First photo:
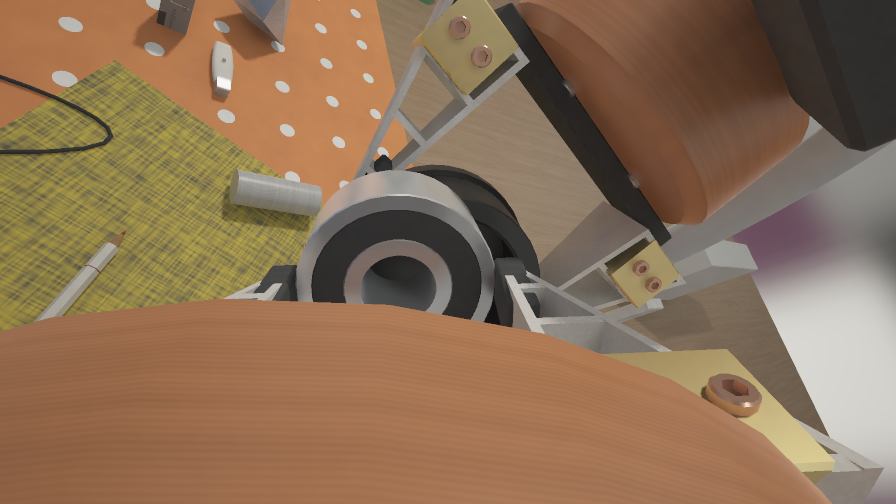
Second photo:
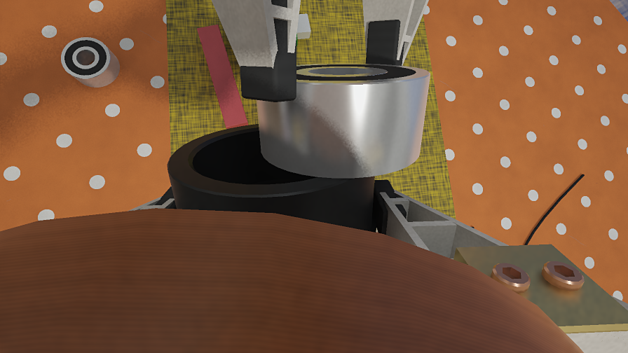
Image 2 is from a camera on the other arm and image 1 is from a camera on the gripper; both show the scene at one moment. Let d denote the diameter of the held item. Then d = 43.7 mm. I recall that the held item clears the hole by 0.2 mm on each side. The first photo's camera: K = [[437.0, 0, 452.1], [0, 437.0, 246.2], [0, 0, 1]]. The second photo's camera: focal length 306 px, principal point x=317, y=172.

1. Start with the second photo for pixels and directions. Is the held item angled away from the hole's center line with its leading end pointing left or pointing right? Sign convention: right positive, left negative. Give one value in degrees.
0
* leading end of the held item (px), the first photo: x=396, y=252
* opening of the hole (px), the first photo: x=443, y=293
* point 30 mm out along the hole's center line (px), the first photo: x=459, y=362
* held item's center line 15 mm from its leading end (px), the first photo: x=398, y=279
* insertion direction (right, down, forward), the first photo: [-0.14, -0.40, 0.91]
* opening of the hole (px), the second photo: x=275, y=148
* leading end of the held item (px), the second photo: x=339, y=145
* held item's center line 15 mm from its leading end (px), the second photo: x=340, y=91
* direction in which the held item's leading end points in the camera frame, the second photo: [0.01, 0.91, 0.41]
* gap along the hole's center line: 0 mm
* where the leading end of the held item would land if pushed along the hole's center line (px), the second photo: x=339, y=145
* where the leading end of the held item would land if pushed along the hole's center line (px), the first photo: x=396, y=252
